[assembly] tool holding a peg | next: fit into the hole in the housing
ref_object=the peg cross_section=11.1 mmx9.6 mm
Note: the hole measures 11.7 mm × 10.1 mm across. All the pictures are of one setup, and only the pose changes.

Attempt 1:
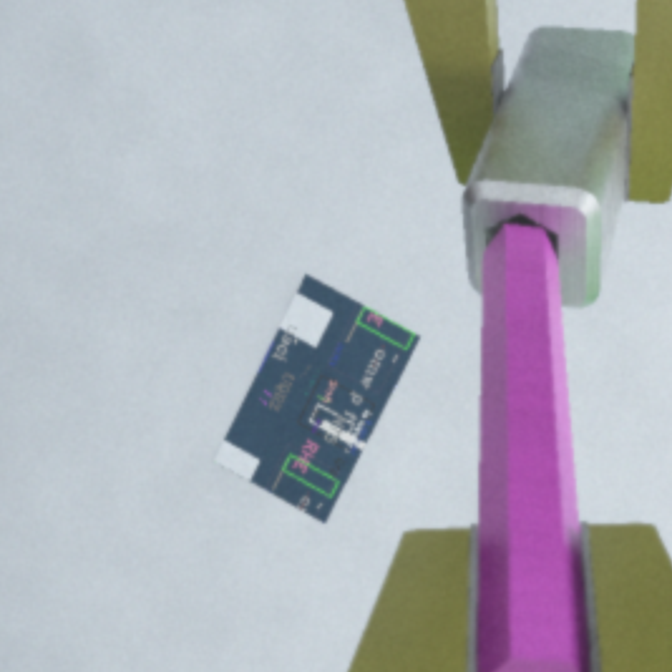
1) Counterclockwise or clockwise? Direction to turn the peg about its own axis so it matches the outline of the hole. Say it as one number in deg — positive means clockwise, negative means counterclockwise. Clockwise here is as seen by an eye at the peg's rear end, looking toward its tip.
+22
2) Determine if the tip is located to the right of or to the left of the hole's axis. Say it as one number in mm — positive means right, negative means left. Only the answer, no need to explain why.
0.0
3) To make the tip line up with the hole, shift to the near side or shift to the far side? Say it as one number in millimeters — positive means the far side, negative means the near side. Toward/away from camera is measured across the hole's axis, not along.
-0.1
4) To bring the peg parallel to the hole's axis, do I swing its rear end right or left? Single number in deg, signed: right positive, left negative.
-9
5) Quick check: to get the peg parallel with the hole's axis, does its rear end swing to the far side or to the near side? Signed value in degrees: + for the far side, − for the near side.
+12
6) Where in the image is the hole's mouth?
(522, 249)
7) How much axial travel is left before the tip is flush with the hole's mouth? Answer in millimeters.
1.5 mm

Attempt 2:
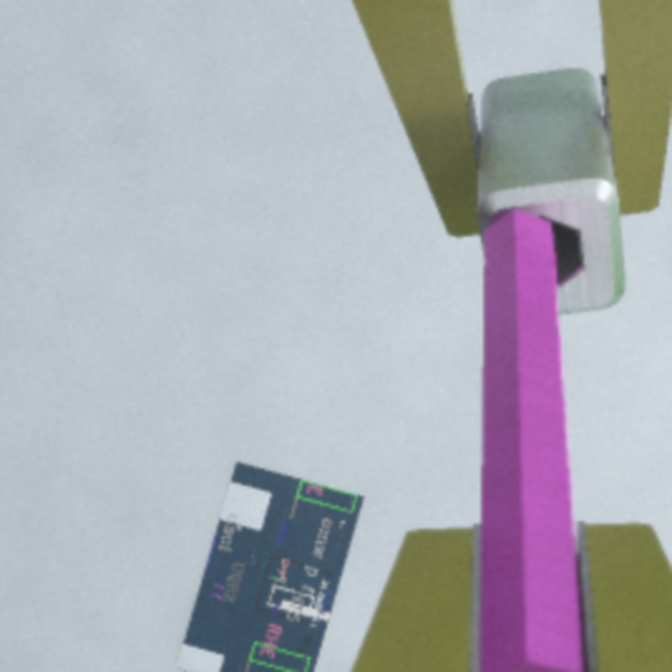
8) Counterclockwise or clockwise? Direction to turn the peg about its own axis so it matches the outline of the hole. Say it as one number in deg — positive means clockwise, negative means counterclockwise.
0
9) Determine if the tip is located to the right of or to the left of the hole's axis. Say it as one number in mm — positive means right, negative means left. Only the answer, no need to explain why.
-3.7
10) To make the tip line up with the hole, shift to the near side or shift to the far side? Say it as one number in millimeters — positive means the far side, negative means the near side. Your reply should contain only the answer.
+2.2
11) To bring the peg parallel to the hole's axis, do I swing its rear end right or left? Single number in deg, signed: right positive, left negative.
0
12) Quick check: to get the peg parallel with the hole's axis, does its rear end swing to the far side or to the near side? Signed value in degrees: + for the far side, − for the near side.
-3
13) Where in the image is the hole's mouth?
(545, 254)
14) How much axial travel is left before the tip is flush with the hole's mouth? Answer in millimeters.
0.4 mm

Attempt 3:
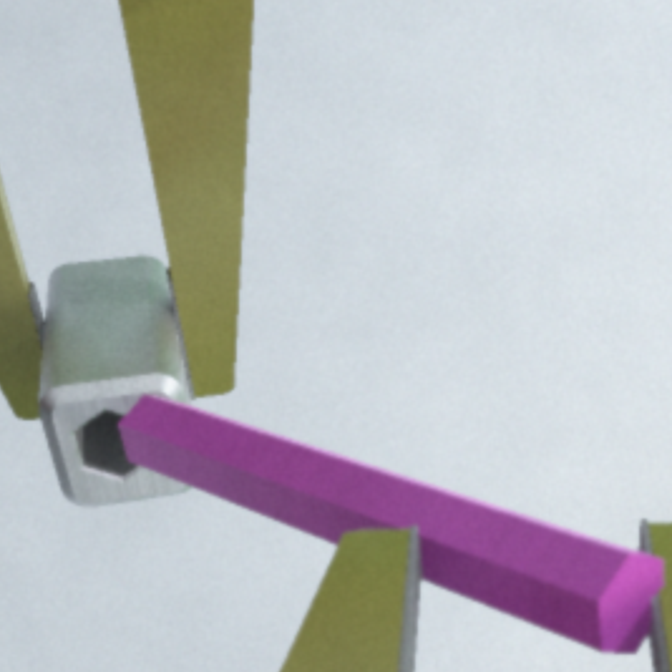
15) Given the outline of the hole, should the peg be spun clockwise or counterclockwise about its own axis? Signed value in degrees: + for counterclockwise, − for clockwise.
0
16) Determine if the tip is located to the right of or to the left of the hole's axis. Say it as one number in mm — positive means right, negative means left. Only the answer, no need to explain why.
+5.5
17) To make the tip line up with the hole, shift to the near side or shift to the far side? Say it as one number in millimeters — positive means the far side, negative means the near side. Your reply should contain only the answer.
+7.5
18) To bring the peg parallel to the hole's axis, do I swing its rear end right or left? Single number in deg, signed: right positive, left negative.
-29
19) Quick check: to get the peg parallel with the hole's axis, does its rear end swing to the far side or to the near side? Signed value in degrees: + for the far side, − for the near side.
+16
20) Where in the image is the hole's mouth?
(114, 445)
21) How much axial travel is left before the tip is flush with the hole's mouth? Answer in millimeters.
9.3 mm
